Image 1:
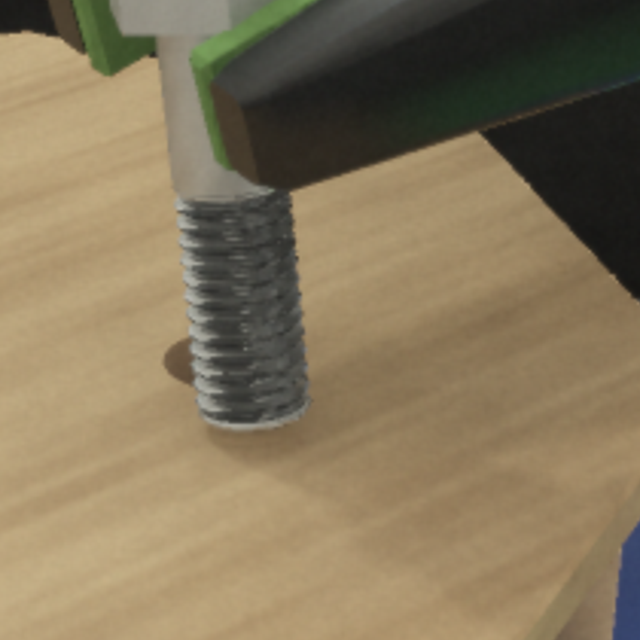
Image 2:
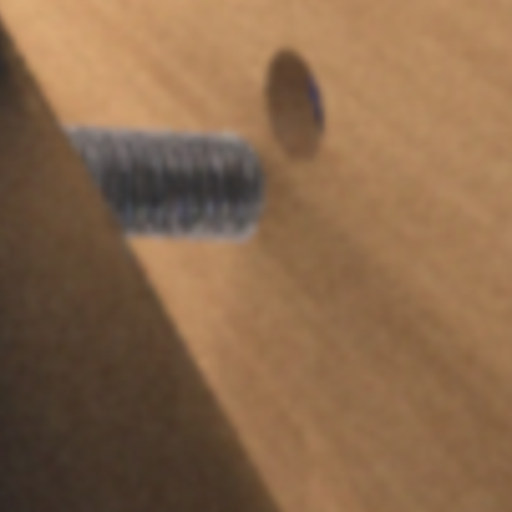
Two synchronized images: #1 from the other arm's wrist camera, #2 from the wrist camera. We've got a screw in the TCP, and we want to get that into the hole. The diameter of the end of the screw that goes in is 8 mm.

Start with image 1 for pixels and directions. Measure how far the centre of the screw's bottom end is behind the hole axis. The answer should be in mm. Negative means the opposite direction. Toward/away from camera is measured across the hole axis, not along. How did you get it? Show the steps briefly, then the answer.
Image 1: tip at (254, 410), hole at (220, 360)
Image 2: tip at (239, 187), hole at (293, 105)
Let g be the gap along the axis, d the offset away from image 1's camera, and s the offset to the right in image 1
s ≈ 2.4 mm
In image 1 it looks -3.4 mm out along the axis: 0.87 g + 0.5 d = -3.4
In image 2 it looks 4.9 mm out along the axis: 0.87 g - 0.45 d - 0.18 s = 4.9
Solving: g = 1.4 mm, d = -9.2 mm
=> -9.2
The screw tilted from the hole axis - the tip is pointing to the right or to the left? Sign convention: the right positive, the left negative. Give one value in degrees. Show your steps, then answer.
Tip at (254, 410)
20 mm back along its center line: (225, 128)
If it were straight, that would be at (255, 142)
The difference has a component of 29.9 px to the left
At about 15.58 px/mm, that's 29.9 / 15.58 = 1.9 mm
Its back end leans asin(1.9 / 20) = 5° that way, so its tip points to the right
=> 5
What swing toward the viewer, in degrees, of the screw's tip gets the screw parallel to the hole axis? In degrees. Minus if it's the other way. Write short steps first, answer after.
If it were straight, the screw would be seen about 59° from end-on
It's seen about 67° from end-on
Its back end leans 67 - 59 = 8° away from the viewer, so its tip points toward the viewer
=> -8
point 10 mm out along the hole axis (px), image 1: (219, 235)
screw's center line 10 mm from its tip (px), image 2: (122, 182)
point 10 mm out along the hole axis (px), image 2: (167, 118)
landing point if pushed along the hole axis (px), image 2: (255, 185)
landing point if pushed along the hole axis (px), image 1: (254, 427)
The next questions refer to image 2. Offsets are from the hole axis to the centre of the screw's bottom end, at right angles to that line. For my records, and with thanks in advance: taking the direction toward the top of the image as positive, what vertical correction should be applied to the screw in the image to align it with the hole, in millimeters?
+5.4 mm
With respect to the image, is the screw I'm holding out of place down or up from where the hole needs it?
down
